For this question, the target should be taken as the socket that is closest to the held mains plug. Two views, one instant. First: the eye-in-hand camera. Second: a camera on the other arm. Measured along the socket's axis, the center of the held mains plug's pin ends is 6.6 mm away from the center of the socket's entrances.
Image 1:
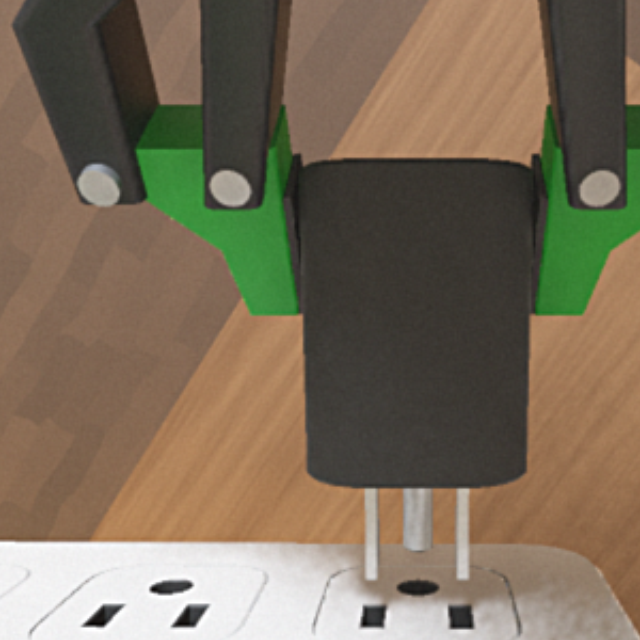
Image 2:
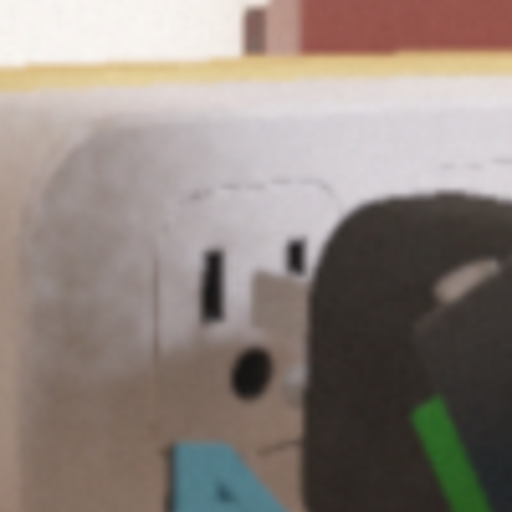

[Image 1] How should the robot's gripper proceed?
It's lined up and straight, so guide it straight in.

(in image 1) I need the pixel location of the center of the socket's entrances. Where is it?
[417, 602]

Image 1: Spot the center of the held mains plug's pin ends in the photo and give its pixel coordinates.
[417, 561]

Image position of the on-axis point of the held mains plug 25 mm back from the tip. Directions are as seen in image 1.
[417, 395]

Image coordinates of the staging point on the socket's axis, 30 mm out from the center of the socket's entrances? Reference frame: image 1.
[418, 406]

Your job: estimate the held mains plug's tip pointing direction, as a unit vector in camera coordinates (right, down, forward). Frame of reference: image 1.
[0.00, 0.98, 0.17]

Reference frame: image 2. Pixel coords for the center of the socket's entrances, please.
[253, 323]

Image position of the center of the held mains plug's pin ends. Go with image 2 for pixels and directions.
[294, 334]

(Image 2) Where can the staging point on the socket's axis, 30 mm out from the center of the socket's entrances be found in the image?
[458, 381]

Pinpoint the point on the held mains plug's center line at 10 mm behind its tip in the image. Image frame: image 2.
[360, 353]

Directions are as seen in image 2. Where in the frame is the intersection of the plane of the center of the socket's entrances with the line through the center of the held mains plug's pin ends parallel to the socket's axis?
[253, 323]

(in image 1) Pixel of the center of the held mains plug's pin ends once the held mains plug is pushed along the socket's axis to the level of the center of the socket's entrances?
[417, 602]
